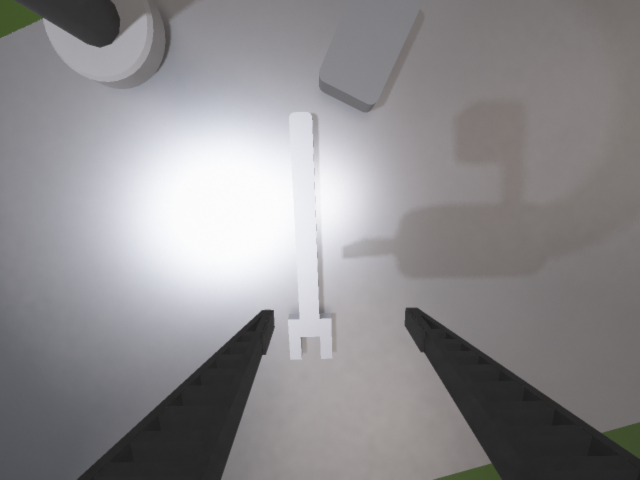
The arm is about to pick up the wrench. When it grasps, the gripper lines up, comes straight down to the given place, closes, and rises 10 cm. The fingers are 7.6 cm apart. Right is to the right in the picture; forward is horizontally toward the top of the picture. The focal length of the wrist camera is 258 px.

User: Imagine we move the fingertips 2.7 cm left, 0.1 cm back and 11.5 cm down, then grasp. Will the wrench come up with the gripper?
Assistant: Yes.

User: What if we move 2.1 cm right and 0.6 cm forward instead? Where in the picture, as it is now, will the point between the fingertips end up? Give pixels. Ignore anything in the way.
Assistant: [375, 307]

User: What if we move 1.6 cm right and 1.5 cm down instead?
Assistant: [362, 305]

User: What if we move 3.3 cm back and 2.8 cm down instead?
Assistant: [335, 340]

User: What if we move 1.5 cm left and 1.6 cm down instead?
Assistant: [314, 305]

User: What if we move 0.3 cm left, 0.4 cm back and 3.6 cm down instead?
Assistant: [331, 297]

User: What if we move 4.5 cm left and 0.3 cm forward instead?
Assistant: [263, 313]

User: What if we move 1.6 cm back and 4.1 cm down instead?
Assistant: [335, 309]

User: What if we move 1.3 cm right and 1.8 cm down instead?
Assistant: [356, 303]
